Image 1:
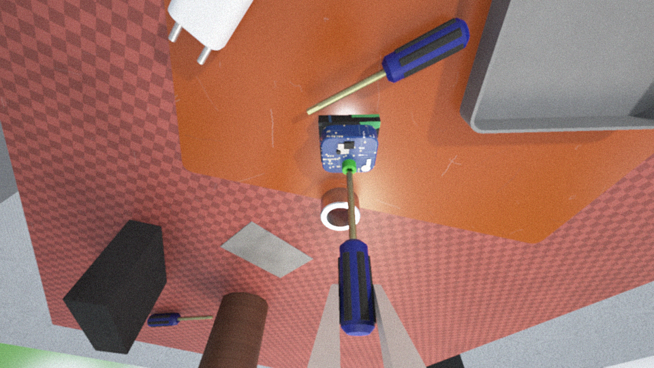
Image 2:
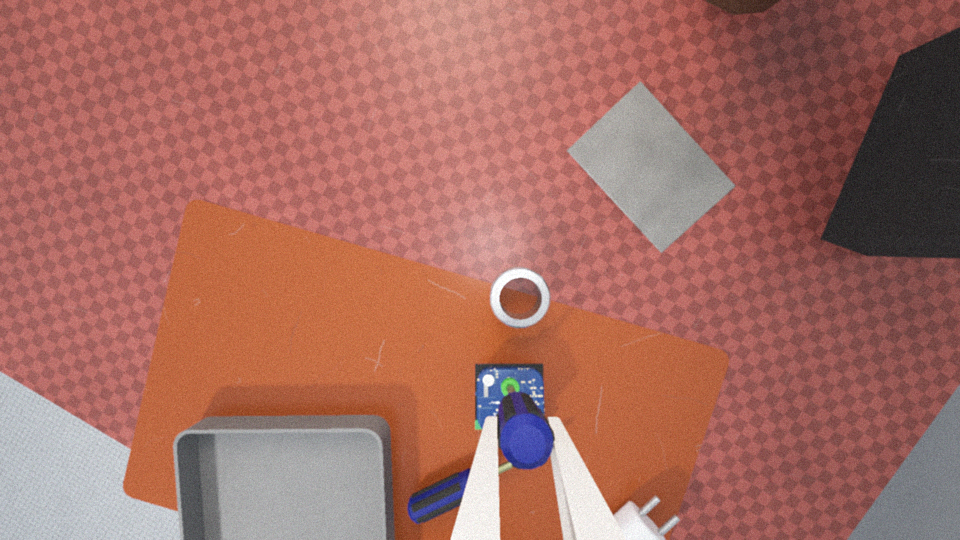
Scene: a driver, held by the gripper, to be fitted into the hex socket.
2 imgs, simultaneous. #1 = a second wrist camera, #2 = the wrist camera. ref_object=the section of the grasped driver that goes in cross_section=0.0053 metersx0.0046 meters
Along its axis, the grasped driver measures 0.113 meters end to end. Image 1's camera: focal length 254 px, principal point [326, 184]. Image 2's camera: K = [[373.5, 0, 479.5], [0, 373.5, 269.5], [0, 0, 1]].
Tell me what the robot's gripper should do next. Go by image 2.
It's lined up and straight, so push it straight in.
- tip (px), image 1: [349, 172]
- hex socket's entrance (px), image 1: [349, 170]
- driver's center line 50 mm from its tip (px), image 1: [352, 227]
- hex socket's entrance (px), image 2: [510, 388]
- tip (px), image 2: [510, 388]
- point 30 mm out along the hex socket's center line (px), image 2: [513, 397]
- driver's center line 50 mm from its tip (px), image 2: [515, 405]
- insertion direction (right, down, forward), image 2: [0.03, 0.15, 0.99]
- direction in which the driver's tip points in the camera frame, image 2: [0.03, 0.15, 0.99]
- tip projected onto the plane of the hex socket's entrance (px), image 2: [510, 388]
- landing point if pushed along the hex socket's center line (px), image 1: [349, 170]
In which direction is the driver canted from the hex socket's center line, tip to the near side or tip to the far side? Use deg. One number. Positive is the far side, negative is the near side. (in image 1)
0.0
